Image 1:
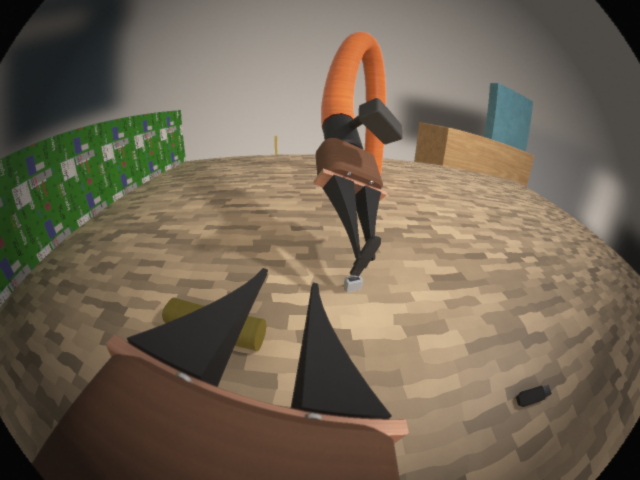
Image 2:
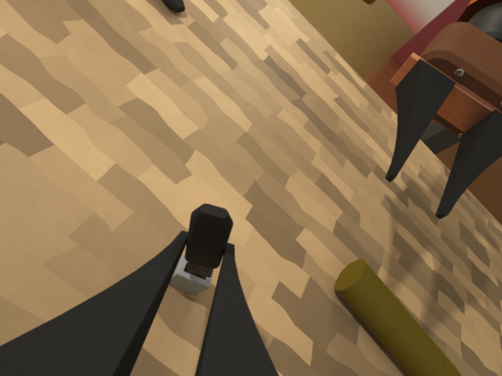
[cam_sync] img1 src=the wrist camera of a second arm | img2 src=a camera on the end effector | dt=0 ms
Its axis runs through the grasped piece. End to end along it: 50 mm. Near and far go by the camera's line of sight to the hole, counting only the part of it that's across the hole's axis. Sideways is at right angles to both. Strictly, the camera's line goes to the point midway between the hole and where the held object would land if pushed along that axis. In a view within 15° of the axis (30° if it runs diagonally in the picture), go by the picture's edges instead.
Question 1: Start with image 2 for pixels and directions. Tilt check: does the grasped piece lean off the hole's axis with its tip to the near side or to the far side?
Far side
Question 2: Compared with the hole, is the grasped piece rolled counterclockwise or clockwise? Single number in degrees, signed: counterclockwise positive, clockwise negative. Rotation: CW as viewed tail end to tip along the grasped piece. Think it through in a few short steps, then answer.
Across its tip, its midline runs from (187, 267) to (211, 274)
Matched to the hole, that would run from (187, 267) to (211, 274)
So it's rolled about 0°
So: 0
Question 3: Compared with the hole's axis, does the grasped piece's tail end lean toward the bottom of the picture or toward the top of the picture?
Up
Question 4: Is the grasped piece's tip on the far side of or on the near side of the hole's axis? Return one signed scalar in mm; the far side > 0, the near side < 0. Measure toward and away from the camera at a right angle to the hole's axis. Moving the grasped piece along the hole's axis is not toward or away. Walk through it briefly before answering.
Image 2: tip at (199, 270), hole at (196, 271)
Image 1: tip at (354, 274), hole at (354, 278)
Let g be the gap along the axis, d the offset away from image 2's camera, and s the offset downward in image 2
s ≈ 0.9 mm
In image 2 it looks 1.5 mm out along the axis: 0.52 g + 0.86 d = 1.5
In image 1 it looks 4.8 mm out along the axis: 0.71 g - 0.7 d + 0.02 s = 4.8
Solving: g = 5.3 mm, d = -1.5 mm
So: -1.5
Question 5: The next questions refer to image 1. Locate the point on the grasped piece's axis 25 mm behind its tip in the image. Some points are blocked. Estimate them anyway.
(365, 256)
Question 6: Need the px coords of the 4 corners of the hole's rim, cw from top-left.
(348, 278), (358, 276), (360, 279), (349, 281)
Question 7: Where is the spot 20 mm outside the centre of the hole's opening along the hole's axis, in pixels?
(356, 265)
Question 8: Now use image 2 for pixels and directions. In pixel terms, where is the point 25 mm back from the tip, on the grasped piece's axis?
(206, 244)
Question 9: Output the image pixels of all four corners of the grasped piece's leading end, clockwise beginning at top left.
(189, 263), (213, 270), (210, 278), (186, 271)
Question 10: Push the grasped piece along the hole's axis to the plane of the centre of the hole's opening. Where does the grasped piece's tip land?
(195, 274)
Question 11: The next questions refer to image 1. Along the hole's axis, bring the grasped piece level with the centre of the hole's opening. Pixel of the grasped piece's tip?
(353, 277)
